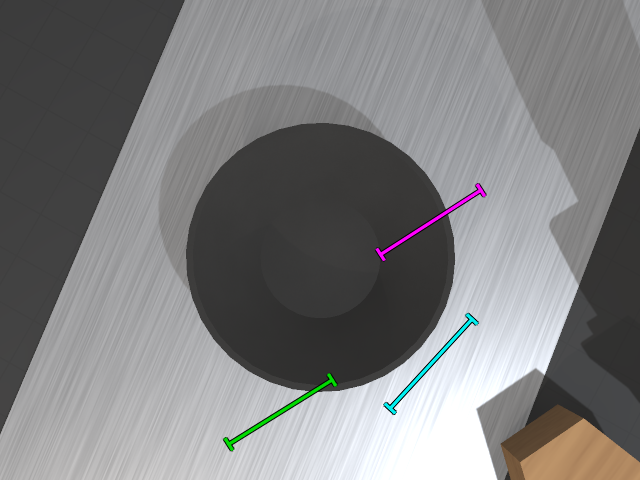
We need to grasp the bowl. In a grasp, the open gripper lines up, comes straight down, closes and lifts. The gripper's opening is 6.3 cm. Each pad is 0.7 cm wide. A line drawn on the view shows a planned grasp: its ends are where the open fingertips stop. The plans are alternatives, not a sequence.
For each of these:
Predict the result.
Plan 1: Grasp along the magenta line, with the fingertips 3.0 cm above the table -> It swings in the fingers, since they grip too far from its center of mass.
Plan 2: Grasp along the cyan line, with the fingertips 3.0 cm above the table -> The fingers miss it, and close on air.
